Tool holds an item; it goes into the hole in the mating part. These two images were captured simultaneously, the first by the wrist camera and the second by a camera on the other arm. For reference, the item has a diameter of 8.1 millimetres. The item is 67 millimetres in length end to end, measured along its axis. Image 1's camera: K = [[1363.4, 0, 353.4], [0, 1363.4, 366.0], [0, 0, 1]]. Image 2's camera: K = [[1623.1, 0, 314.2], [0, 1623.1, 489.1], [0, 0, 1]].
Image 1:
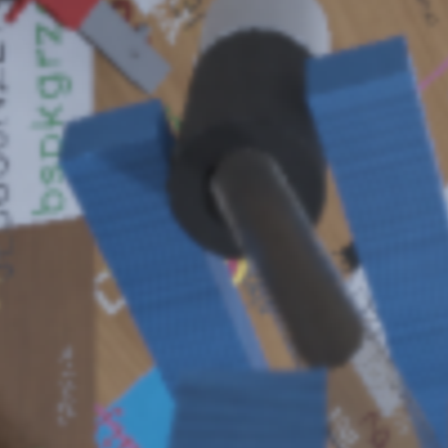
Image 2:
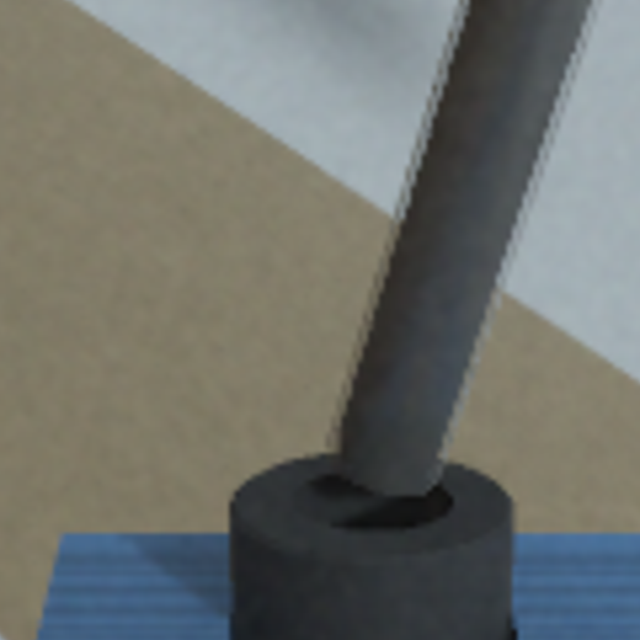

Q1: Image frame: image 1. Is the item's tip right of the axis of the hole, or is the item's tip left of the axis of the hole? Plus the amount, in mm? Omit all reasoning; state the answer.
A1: left, 0.5 mm
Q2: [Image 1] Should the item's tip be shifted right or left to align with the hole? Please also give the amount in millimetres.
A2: right, 0.5 mm
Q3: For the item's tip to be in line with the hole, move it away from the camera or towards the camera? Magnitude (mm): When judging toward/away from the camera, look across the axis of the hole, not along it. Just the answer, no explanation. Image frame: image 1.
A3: away, 2.5 mm
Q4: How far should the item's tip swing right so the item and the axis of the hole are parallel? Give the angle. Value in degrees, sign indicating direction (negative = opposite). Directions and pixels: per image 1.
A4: 16
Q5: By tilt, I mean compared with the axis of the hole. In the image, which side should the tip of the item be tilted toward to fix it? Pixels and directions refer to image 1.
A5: Right
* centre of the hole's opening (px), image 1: [246, 193]
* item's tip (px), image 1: [244, 177]
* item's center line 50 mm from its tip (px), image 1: [368, 411]
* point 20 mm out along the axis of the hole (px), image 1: [236, 274]
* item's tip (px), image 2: [379, 470]
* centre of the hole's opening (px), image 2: [372, 499]
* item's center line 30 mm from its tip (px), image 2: [517, 38]
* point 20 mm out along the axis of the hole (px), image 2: [376, 203]
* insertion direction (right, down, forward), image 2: [0.00, 0.93, 0.38]
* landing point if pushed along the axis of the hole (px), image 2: [379, 485]
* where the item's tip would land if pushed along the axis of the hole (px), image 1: [245, 173]
